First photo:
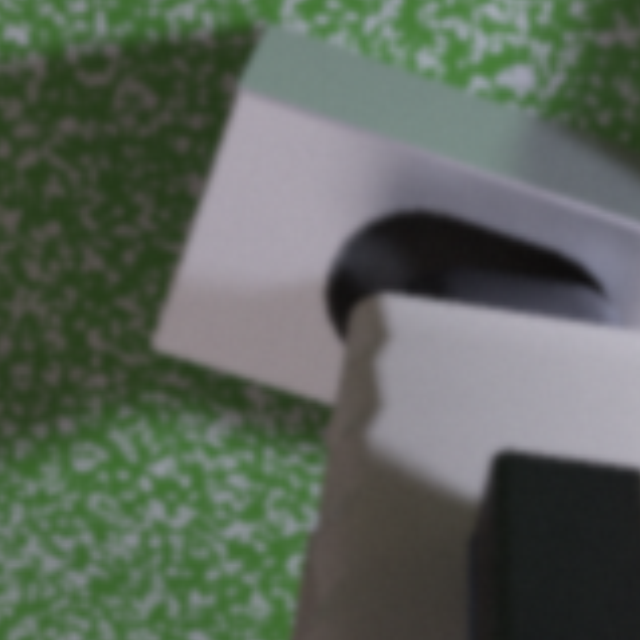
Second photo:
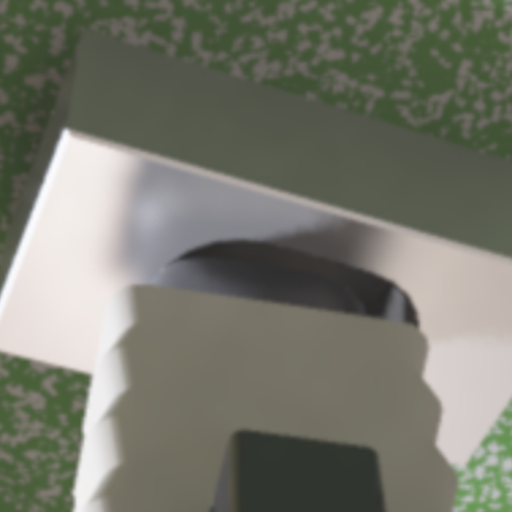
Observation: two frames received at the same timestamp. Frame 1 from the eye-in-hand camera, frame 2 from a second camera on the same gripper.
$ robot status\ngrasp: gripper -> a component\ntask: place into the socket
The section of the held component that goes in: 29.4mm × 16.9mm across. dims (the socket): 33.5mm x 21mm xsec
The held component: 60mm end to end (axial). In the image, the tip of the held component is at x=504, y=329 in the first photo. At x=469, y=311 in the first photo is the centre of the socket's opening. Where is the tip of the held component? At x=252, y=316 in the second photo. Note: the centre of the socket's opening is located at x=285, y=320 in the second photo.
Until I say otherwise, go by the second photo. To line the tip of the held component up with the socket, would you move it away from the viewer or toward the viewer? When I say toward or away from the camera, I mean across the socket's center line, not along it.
away

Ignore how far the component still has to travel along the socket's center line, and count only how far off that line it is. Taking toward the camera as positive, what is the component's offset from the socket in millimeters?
2 mm
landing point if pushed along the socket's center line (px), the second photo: x=252, y=310
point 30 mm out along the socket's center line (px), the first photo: x=462, y=469
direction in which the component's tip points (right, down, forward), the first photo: [-0.02, -0.44, 0.90]
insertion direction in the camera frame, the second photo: [-0.03, -0.53, 0.85]

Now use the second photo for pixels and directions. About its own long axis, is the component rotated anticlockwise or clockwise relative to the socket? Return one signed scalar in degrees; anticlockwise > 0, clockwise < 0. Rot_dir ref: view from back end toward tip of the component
+10

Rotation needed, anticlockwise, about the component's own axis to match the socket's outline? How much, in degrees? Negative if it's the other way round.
-10
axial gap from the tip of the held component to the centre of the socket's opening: 1 mm

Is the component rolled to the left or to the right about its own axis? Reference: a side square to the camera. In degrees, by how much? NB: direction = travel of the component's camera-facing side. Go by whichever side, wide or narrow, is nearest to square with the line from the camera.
12° right
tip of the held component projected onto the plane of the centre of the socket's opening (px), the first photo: x=504, y=324
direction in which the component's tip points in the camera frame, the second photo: [-0.02, -0.44, 0.90]
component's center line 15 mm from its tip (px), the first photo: x=505, y=414

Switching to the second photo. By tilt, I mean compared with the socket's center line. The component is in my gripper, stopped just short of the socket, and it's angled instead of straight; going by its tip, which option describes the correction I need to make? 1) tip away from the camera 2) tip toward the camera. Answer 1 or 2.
2

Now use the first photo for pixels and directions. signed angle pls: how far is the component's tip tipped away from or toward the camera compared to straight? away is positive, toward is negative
-6°

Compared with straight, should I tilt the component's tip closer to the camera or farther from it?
Farther from the camera.

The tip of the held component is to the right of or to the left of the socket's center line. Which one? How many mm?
4 mm right

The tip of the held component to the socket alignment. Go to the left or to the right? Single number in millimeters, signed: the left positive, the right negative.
+4
